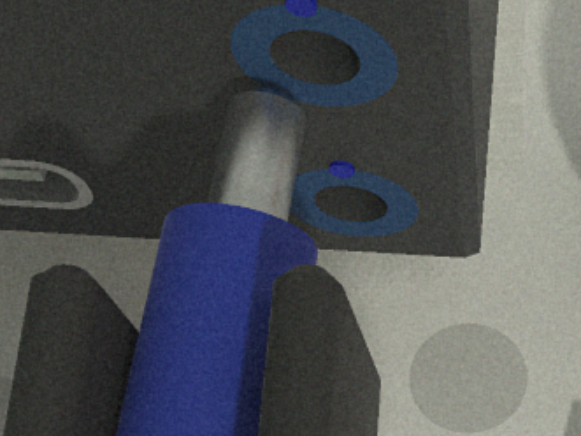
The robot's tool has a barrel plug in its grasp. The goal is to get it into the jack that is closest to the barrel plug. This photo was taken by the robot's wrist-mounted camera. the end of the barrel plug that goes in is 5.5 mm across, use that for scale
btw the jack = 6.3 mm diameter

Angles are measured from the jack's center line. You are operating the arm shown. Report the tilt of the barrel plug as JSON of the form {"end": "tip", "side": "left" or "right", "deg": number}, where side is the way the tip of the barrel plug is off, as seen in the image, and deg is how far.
{"end": "tip", "side": "right", "deg": 2.5}

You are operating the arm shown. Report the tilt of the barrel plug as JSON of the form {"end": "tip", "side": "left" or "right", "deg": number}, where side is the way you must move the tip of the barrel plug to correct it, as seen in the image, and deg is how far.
{"end": "tip", "side": "left", "deg": 2.5}

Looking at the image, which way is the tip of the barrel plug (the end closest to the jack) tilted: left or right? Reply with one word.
right

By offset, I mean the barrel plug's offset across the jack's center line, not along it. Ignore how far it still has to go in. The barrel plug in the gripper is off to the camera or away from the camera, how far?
Away from the camera, 5 mm.

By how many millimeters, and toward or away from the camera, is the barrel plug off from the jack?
5 mm away from the camera.

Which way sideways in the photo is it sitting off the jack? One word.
left

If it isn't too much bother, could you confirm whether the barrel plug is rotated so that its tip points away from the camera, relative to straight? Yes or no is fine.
No

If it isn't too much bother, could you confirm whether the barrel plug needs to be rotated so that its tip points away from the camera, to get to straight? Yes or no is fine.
Yes
